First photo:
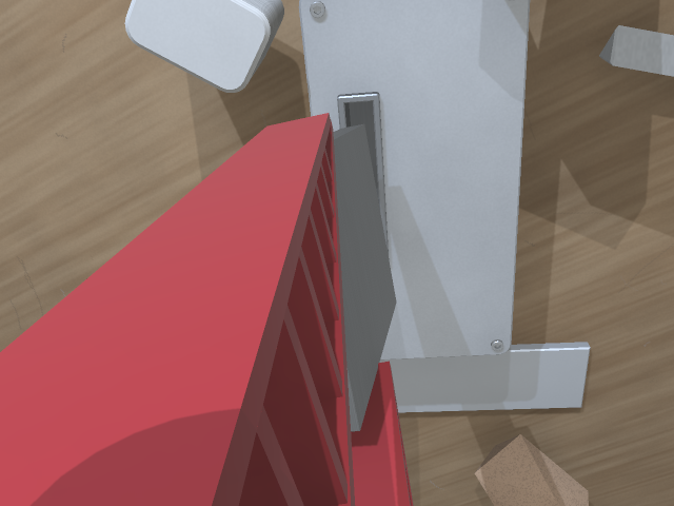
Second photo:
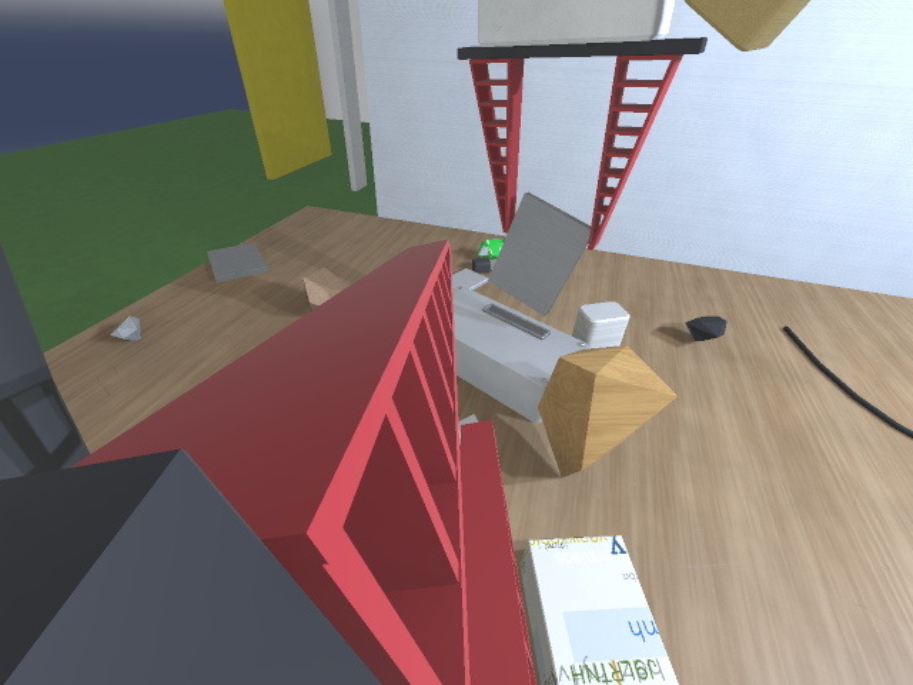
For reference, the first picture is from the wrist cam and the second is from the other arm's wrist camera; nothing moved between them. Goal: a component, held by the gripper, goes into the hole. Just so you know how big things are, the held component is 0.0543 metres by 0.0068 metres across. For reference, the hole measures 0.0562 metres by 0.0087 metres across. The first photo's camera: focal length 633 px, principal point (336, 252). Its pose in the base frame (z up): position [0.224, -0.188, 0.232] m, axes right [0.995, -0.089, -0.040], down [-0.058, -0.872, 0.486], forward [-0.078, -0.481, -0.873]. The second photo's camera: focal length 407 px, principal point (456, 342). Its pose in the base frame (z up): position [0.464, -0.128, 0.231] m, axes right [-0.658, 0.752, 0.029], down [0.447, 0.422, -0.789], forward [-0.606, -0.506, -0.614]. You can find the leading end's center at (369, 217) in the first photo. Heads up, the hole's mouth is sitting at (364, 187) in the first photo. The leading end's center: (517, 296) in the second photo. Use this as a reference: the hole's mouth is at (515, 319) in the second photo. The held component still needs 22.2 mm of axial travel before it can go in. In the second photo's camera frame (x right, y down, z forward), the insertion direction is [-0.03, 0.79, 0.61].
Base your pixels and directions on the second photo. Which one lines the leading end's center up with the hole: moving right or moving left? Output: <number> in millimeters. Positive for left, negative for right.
-1.1
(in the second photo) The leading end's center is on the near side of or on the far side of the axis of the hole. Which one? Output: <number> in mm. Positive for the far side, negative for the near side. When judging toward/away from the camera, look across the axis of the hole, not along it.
-1.1
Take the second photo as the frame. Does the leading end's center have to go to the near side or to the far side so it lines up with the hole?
Far side
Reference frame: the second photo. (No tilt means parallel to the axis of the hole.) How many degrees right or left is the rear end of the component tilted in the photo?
15.7° right.
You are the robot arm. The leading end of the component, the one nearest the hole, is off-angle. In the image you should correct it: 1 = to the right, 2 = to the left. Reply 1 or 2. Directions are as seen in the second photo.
1
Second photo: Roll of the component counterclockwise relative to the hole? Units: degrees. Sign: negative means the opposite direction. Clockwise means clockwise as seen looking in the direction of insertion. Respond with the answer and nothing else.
7.6
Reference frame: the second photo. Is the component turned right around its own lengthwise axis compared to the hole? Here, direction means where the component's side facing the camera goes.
Yes
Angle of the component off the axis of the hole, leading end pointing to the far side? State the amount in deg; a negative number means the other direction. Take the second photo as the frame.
0.7
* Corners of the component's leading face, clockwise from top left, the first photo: (341, 128), (364, 123), (396, 302), (374, 304)
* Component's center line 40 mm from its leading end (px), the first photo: (347, 253)
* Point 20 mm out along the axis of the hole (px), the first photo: (364, 213)
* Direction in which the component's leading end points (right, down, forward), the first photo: [0.19, -0.27, 0.95]
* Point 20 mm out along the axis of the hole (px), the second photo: (518, 298)
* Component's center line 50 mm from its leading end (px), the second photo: (544, 242)
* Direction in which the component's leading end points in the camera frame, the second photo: [-0.29, 0.71, 0.64]
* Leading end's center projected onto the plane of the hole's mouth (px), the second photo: (514, 319)
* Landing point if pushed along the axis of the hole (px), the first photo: (369, 188)
